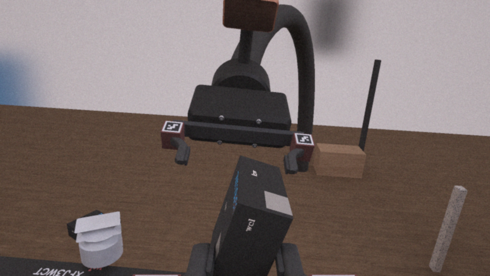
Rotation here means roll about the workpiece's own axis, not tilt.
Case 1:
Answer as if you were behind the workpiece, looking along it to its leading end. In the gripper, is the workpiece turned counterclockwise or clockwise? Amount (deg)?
18.7° clockwise
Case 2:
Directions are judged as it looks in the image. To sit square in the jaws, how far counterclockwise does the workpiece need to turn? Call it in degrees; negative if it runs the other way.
18.7
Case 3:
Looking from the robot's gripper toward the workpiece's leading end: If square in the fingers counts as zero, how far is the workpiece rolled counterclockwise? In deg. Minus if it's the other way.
-18.7
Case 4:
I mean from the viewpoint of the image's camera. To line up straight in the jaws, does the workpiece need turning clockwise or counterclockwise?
counterclockwise
